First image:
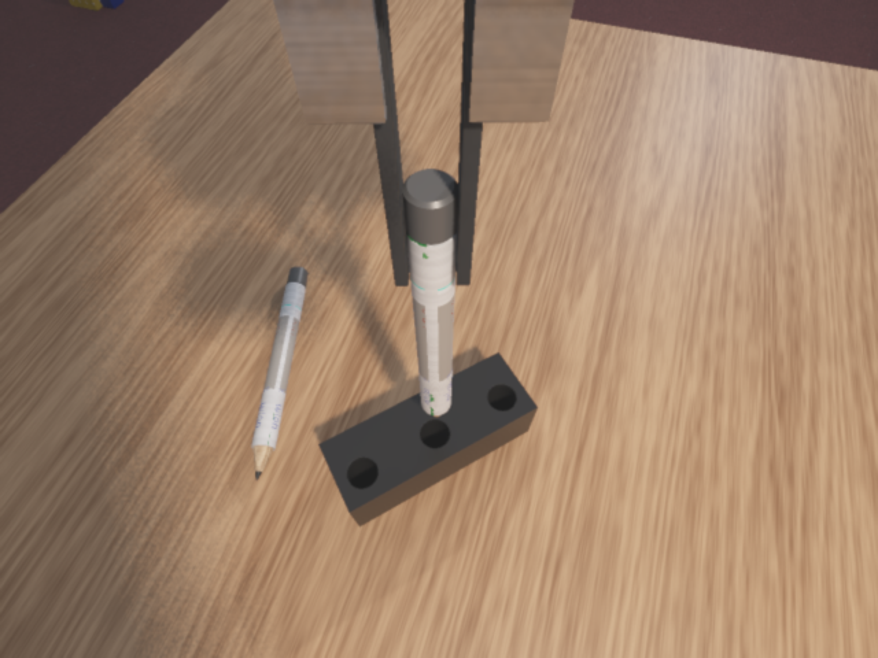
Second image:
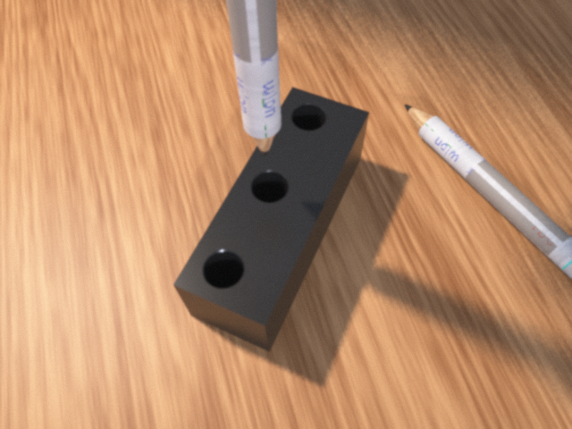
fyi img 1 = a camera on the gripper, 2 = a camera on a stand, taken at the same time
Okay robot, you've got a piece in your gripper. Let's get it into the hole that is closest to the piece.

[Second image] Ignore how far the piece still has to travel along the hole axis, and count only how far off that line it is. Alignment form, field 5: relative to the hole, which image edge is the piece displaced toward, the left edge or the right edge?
Left edge

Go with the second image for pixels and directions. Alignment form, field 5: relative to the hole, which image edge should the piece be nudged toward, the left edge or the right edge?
Right edge
